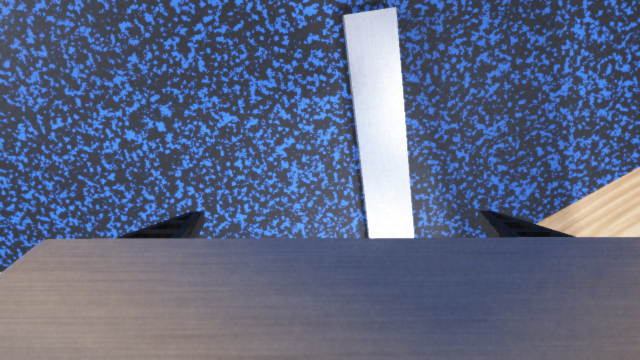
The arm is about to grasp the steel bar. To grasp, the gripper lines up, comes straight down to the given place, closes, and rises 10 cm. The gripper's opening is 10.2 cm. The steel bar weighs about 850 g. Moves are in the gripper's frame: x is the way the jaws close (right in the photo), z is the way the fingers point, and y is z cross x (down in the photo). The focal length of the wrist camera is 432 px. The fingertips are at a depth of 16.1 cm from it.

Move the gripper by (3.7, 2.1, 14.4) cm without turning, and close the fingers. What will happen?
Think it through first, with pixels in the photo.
Open fingertips: (309, 157) and (454, 157)
Their height above the table: 0.8 cm
Way in: clear.
The fingers overlap it by 1.0 cm from their tips.
Width at the pads: 3.2 cm
Once gripped, the pads press on it about 10° from head-on.
Weight: about 850 g
Center of mass: (382, 158), 0.1 cm horizontally from the middle of where it's gripped
The pads can hold that.
Answer: It's held firmly, and lifts cleanly.
